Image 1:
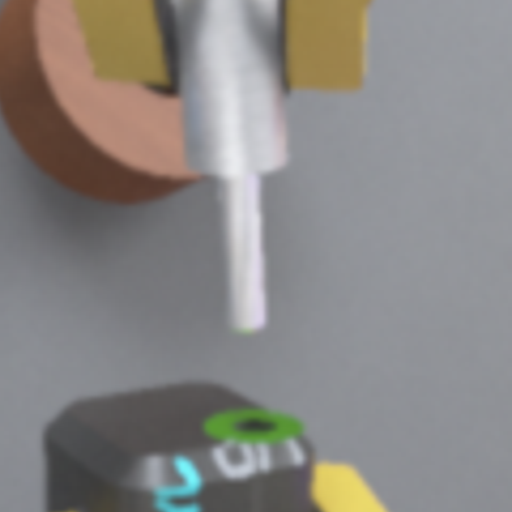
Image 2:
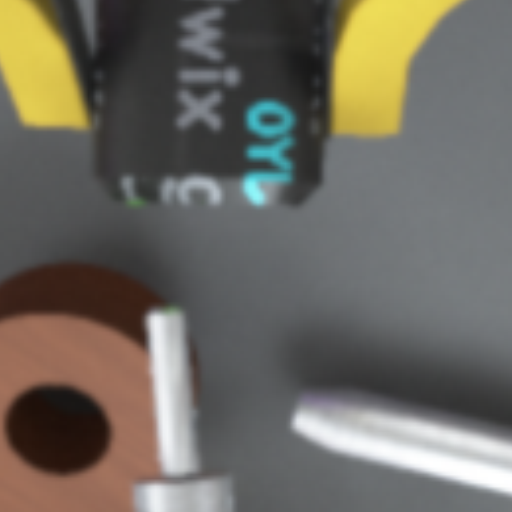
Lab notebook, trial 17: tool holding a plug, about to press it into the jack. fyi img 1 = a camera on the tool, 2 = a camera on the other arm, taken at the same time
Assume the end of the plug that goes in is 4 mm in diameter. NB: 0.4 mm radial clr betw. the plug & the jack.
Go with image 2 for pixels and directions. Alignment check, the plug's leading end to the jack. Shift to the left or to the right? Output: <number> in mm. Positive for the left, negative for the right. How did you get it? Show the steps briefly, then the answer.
Leading end at (165, 308), jack at (154, 202)
Gap along the axis ≈ 11.2 mm
Pushed straight in, it lands at (167, 202)
Its miss has a component of 13.2 px to the right
Scale that way ≈ 9.54 px/mm
Offset = 13.2 / 9.54 = 1.4 mm
Final answer: 1.4

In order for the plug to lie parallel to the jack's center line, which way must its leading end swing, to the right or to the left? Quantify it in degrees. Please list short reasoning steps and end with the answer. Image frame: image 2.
Leading end at (165, 308)
10 mm back along its center line: (174, 402)
If it were straight, that would be at (163, 402)
The difference has a component of 10.3 px to the right
At about 9.46 px/mm, that's 10.3 / 9.46 = 1.1 mm
Its back end leans asin(1.1 / 10) = 6° that way, so its leading end points to the left
Final answer: 6 degrees right

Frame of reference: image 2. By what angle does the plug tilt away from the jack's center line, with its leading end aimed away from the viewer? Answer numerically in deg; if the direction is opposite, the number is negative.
4
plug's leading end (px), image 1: (246, 327)
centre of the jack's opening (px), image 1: (254, 426)
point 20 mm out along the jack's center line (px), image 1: (258, 243)
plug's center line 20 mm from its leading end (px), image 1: (235, 142)
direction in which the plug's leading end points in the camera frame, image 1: [0.03, 0.94, 0.33]
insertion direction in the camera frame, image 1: [-0.04, 0.97, 0.22]
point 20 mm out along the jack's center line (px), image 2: (151, 390)
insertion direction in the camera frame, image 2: [0.03, -1.00, -0.08]
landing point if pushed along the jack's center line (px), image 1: (244, 429)

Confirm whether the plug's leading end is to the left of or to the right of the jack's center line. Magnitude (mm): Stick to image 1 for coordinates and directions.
1.1 mm left

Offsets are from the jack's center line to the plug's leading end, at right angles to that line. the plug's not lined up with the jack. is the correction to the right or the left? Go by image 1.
to the right
